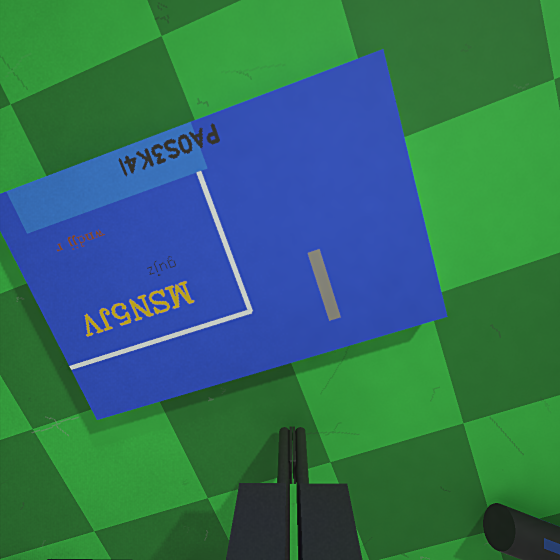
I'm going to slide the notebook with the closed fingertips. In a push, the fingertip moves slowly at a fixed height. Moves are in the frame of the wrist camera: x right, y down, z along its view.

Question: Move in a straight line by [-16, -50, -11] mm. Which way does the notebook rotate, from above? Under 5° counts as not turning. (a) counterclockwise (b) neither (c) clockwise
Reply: b

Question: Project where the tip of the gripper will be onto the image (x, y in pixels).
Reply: [246, 309]

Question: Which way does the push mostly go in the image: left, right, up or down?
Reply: up

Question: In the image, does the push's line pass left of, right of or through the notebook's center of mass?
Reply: Through it
